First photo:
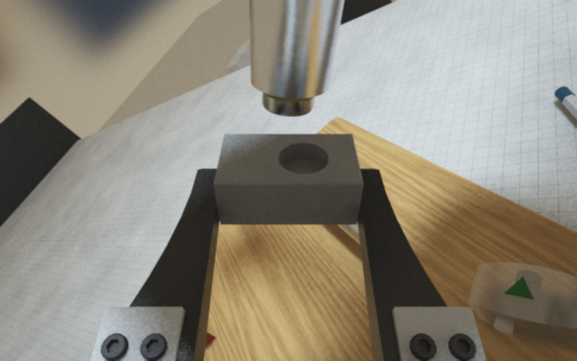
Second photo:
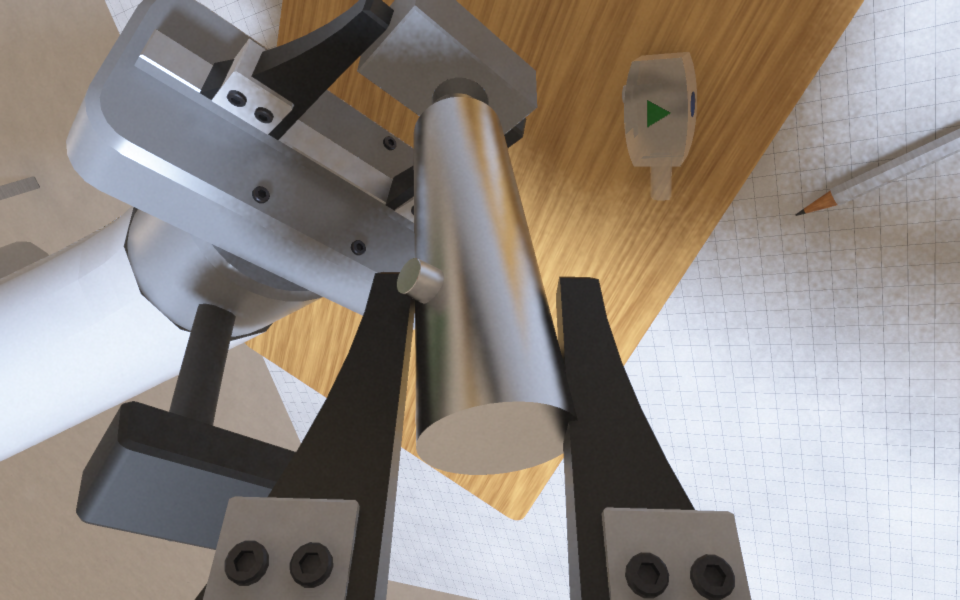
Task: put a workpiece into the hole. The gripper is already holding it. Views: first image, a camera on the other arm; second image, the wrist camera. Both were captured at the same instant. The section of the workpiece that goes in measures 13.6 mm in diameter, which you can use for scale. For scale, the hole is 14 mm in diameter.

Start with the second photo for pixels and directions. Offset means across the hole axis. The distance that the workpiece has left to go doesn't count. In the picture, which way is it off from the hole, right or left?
left

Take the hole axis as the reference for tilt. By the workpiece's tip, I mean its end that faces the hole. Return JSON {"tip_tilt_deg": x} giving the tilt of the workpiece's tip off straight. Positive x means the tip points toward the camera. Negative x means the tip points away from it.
{"tip_tilt_deg": -2}

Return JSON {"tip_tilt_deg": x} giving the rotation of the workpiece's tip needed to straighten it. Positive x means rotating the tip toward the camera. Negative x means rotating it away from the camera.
{"tip_tilt_deg": 2}

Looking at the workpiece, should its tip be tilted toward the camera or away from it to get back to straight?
toward

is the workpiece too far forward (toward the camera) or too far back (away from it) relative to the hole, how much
too far forward, 6.1 mm

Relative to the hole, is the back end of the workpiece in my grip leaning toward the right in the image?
Yes

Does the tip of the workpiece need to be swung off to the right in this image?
Yes.

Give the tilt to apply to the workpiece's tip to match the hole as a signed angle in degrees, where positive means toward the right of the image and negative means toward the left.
+7°
